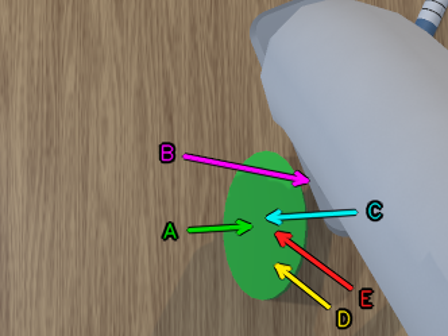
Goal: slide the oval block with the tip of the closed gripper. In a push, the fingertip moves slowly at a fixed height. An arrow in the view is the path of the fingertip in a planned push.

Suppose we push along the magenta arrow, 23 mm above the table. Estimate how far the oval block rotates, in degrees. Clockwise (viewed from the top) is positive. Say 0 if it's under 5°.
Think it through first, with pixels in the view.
The push goes from [185, 156] to [306, 180].
In the view, it goes mostly right.
The center of mass is at [266, 226].
The push's line passes above the center of mass.
Pushing right, above the center of mass, turns it clockwise.
Answer: 44
